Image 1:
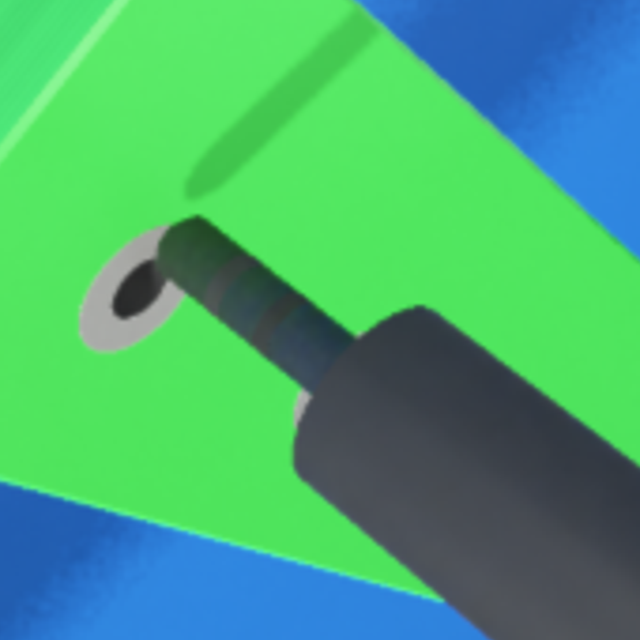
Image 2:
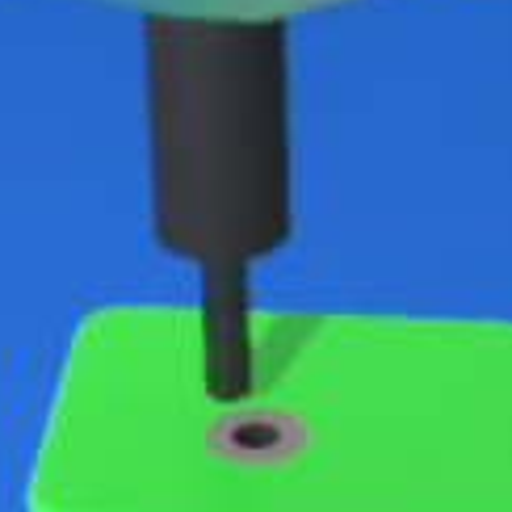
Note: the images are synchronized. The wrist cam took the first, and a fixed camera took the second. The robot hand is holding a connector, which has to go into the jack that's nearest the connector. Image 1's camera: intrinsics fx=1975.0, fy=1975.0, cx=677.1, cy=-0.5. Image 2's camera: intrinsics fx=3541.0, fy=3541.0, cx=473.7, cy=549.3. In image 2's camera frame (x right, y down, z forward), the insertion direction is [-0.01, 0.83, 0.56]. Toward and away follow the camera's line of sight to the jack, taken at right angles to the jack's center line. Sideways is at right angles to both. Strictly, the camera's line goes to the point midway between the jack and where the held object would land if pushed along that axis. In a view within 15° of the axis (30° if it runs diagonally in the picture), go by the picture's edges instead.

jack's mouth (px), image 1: (140, 288)
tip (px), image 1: (176, 239)
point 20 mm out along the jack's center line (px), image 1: (417, 517)
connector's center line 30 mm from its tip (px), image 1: (626, 600)
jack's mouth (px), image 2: (256, 436)
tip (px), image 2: (228, 394)
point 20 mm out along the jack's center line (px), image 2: (250, 197)
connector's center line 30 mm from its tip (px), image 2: (214, 27)
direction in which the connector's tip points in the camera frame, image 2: [-0.01, 0.83, 0.56]
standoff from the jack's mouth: 1.5 mm
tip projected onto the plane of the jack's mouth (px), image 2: (229, 411)
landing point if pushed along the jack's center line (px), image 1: (157, 224)
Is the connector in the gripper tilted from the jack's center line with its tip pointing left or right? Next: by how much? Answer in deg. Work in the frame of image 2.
right, 1°
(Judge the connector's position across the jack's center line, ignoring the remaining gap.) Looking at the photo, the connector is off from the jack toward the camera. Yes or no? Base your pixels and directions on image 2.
No
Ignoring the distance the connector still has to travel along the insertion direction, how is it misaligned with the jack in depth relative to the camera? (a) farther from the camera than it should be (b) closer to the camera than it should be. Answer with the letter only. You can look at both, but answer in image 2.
a
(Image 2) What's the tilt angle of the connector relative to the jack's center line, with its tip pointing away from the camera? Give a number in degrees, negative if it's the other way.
0
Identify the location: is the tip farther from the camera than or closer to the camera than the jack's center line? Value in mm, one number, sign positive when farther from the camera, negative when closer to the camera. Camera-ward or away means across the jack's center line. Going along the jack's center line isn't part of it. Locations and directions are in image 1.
-2.7
